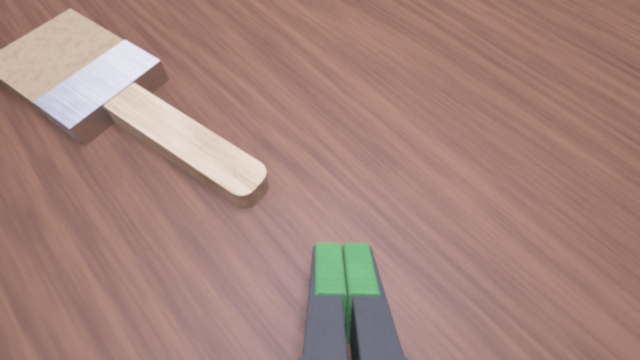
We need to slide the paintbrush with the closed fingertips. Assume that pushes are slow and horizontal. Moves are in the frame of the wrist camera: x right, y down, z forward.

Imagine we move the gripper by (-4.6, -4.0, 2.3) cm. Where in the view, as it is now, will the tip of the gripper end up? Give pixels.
(231, 160)

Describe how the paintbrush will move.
It slides along with almost no turn.
